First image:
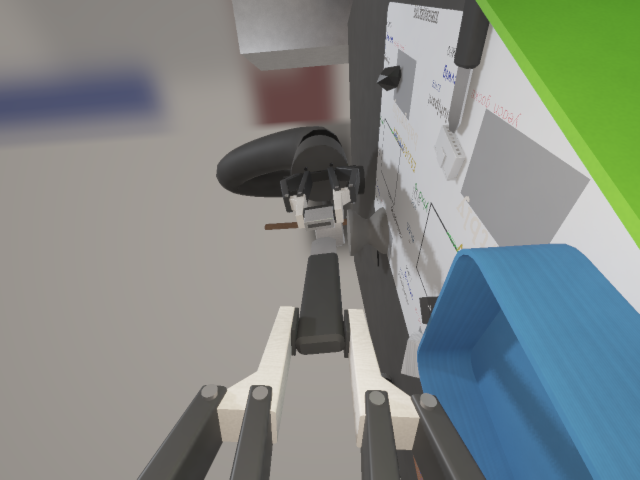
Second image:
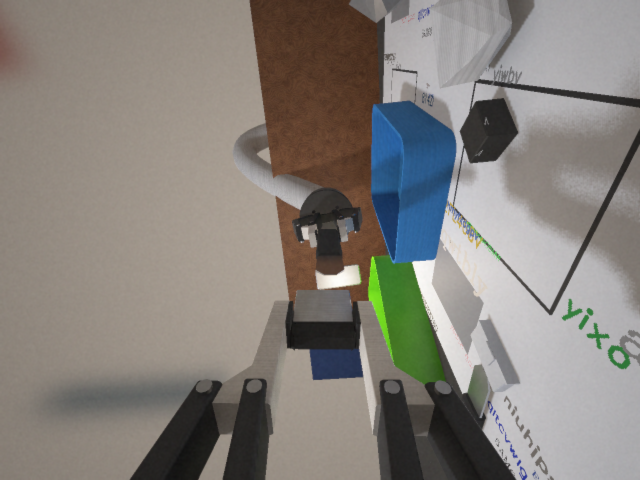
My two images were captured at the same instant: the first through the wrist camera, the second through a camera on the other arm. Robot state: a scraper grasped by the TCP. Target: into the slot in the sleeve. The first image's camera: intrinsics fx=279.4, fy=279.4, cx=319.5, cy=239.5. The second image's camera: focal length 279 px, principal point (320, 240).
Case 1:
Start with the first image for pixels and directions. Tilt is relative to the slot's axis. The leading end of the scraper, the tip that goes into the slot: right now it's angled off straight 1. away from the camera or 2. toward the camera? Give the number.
1
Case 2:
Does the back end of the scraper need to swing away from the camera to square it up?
Yes
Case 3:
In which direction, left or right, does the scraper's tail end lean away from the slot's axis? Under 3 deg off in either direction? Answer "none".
none
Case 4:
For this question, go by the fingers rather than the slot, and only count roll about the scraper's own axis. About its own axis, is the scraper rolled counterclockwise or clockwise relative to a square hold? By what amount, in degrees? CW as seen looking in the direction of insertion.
10 deg counterclockwise
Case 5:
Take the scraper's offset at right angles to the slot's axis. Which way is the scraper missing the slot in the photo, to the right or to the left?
It's missing it to the right.
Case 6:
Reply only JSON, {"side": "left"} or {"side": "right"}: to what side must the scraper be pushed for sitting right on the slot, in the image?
{"side": "left"}
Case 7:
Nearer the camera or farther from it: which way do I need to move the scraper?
Farther from it.
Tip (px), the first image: (324, 237)
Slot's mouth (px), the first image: (319, 224)
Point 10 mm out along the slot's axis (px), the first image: (319, 230)
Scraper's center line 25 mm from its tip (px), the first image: (323, 250)
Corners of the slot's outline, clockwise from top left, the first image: (307, 224), (330, 221), (331, 225), (308, 228)
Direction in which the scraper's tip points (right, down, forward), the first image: [0.03, -0.38, 0.93]
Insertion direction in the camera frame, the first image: [0.00, -0.53, 0.85]
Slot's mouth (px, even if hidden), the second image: (323, 297)
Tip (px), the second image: (330, 274)
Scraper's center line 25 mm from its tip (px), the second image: (329, 262)
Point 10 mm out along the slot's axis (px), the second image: (323, 286)
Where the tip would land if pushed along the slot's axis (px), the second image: (331, 302)
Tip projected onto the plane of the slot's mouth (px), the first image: (323, 220)
